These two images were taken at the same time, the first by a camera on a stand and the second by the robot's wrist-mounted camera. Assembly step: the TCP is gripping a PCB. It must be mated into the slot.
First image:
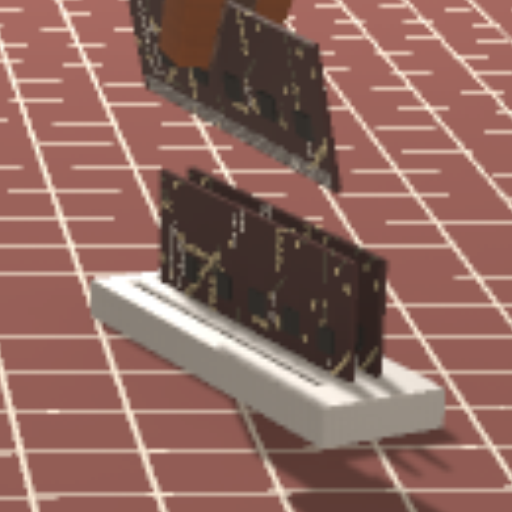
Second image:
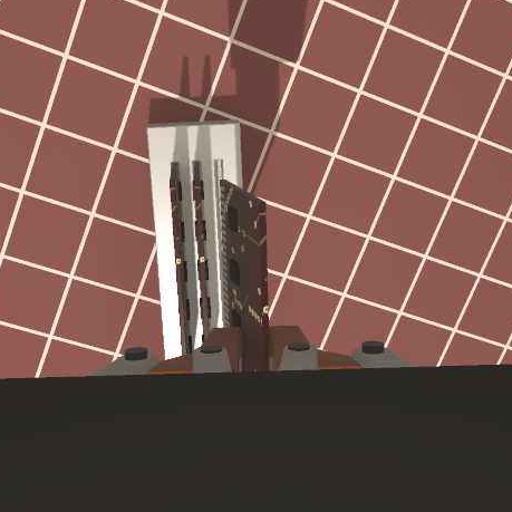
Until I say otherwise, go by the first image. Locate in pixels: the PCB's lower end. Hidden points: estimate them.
[239, 137]

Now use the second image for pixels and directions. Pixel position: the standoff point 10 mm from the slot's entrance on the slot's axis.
[225, 281]

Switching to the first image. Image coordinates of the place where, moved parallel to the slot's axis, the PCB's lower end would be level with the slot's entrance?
[235, 334]

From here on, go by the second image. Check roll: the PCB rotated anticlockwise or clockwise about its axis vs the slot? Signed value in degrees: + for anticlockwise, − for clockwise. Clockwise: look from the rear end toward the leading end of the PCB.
-1

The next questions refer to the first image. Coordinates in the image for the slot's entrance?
[224, 331]

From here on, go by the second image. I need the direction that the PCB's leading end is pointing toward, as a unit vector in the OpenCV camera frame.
[-0.37, -0.16, 0.92]

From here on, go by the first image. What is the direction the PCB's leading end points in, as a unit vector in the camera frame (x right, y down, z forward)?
[0.09, 0.78, 0.62]

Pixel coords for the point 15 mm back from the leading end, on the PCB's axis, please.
[227, 70]

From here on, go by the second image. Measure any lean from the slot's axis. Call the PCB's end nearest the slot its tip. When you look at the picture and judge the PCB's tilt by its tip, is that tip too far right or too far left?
The tip is too far left.

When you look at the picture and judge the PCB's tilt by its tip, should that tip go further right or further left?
The tip should go further right.

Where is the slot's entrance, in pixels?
[224, 270]

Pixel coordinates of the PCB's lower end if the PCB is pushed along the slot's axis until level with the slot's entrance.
[221, 262]

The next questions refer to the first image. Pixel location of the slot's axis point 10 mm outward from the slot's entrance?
[225, 287]

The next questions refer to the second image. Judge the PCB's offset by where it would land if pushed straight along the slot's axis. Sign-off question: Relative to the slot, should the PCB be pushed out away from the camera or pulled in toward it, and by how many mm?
Out away from the camera, 3.3 mm

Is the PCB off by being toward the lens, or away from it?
Toward the lens, 3.3 mm.

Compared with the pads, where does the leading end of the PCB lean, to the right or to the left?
left

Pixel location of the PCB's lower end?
[227, 316]

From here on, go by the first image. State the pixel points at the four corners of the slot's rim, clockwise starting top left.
[133, 283], [141, 282], [323, 382], [315, 383]

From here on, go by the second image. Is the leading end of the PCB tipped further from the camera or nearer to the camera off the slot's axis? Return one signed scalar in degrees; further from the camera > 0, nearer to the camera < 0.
+1

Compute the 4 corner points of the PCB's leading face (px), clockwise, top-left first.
[219, 186], [225, 185], [234, 436], [229, 438]

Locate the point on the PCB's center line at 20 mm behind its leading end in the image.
[250, 346]

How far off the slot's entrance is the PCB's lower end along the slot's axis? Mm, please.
43.5 mm
